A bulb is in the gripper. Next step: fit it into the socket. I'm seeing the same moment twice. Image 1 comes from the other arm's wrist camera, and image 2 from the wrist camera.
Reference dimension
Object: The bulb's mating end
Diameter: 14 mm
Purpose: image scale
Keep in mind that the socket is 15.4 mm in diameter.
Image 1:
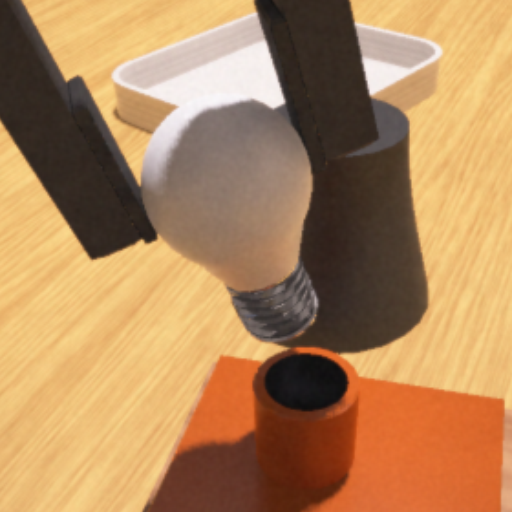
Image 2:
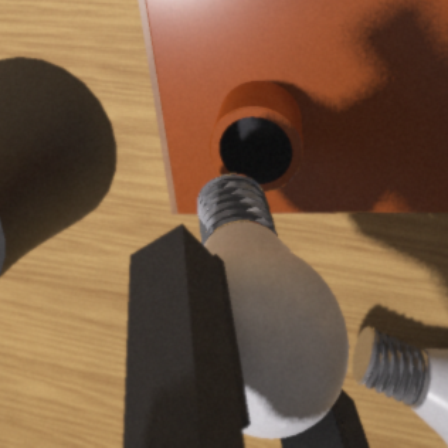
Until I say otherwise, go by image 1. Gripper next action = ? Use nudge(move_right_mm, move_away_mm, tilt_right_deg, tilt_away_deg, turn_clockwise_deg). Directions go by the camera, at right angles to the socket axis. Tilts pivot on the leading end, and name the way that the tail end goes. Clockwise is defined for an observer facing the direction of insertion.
nudge(4.5, -6.0, 15, 9, 0)
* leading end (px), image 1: (281, 315)
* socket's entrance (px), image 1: (306, 380)
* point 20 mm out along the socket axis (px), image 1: (307, 292)
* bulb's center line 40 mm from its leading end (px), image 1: (202, 126)
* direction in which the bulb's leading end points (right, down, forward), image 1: [0.30, 0.61, 0.74]
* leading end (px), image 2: (231, 200)
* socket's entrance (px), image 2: (255, 150)
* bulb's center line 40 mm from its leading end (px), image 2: (272, 401)
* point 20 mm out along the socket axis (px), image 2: (248, 196)
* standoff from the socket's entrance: 10.5 mm
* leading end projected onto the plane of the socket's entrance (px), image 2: (235, 176)
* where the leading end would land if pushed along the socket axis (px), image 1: (282, 359)
